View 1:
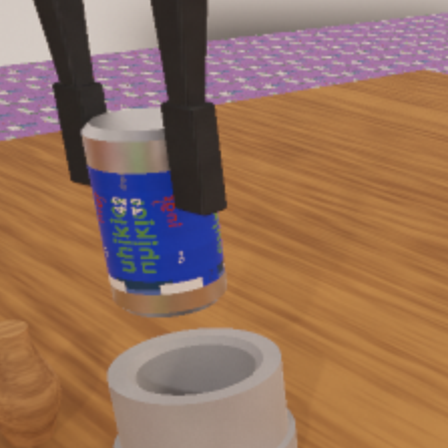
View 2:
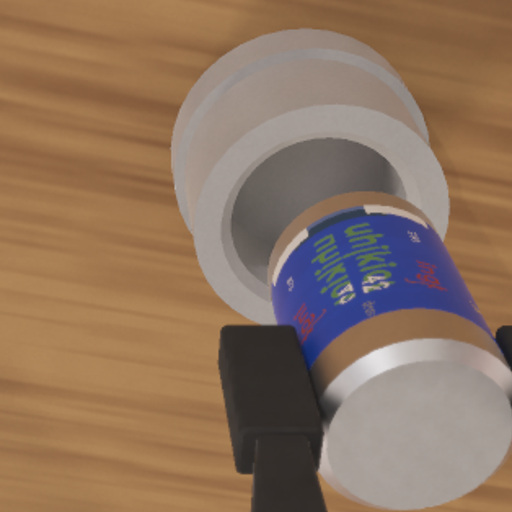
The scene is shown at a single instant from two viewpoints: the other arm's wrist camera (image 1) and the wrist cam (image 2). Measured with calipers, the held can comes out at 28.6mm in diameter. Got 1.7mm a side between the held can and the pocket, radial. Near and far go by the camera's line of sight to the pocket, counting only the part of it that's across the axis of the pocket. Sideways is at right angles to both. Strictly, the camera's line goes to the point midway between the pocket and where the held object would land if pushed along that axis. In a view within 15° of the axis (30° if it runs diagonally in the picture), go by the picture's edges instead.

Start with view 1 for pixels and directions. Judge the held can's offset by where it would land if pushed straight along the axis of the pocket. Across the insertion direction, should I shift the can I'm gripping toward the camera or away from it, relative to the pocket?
I should shift it away from the camera.
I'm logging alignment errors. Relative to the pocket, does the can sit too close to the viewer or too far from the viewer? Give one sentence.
It sits too close to the viewer.
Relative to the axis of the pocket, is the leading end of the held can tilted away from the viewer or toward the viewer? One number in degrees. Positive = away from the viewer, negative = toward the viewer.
0
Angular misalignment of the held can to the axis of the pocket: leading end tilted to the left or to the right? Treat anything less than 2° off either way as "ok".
ok
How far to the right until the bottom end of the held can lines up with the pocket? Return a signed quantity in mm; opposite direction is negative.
3
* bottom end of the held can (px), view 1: [172, 298]
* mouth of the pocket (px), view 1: [195, 363]
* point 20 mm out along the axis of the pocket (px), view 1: [185, 296]
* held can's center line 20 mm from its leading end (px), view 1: [160, 225]
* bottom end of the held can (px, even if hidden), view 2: [352, 264]
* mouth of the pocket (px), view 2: [320, 225]
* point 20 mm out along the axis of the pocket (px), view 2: [341, 281]
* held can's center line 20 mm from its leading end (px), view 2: [377, 329]
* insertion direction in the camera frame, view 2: [-0.01, -0.54, 0.84]
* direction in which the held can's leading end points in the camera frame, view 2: [-0.01, -0.54, 0.84]
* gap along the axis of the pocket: 20 mm
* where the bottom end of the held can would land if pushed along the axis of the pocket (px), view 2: [331, 209]
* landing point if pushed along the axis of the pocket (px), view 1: [183, 366]
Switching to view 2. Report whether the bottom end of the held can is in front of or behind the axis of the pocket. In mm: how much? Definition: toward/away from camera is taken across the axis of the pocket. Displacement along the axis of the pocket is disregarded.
2 mm in front
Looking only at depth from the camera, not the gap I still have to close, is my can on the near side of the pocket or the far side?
It's on the near side.
